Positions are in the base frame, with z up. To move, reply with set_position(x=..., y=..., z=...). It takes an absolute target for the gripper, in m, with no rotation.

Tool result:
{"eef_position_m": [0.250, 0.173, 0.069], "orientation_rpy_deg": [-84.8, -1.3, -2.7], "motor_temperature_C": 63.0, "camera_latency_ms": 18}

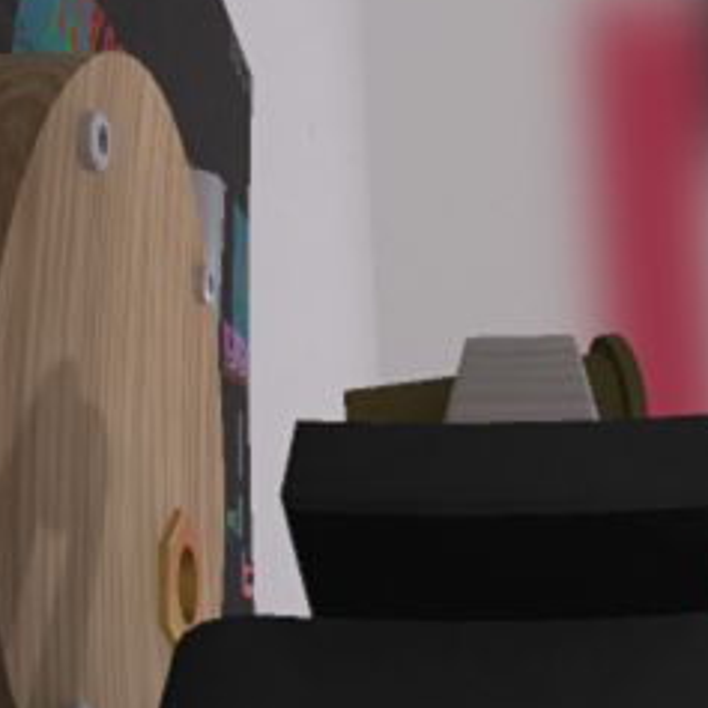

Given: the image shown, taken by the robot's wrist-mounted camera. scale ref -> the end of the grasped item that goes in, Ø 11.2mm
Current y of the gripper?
0.173

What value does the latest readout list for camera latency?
18 ms
